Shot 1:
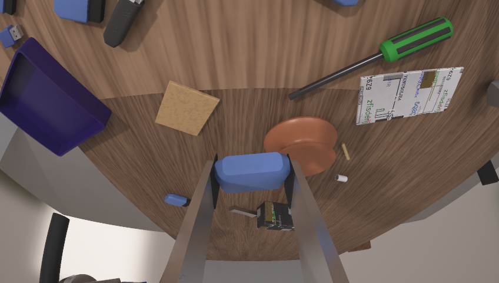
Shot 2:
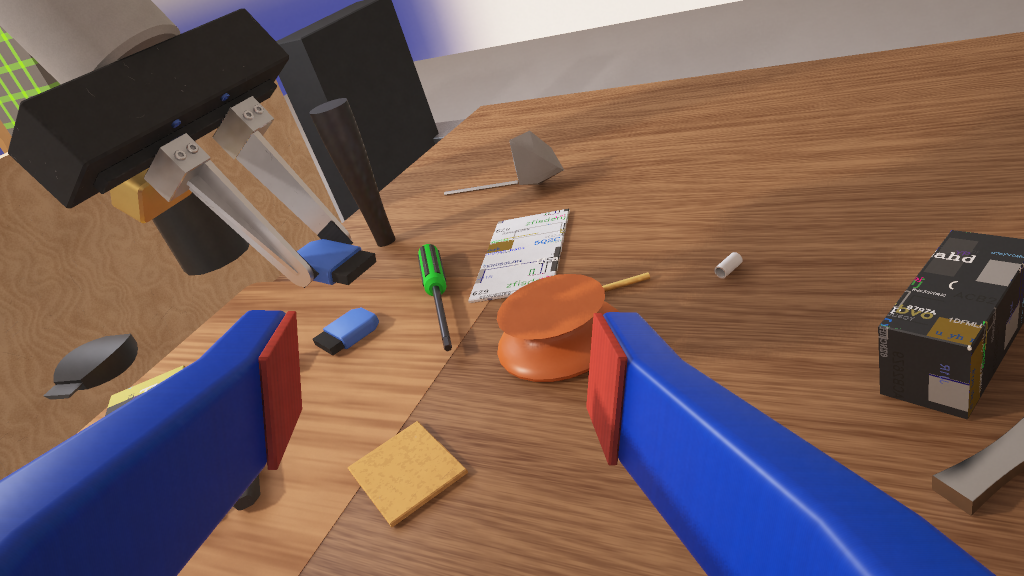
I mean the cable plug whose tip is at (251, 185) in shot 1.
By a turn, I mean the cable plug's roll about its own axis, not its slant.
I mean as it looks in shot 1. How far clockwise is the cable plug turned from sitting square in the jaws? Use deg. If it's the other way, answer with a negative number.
-5

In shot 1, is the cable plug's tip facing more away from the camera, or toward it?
Away

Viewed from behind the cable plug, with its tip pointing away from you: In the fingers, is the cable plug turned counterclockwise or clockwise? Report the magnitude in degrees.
Counterclockwise, 5°

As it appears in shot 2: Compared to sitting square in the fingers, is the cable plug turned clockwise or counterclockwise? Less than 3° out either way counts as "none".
Clockwise
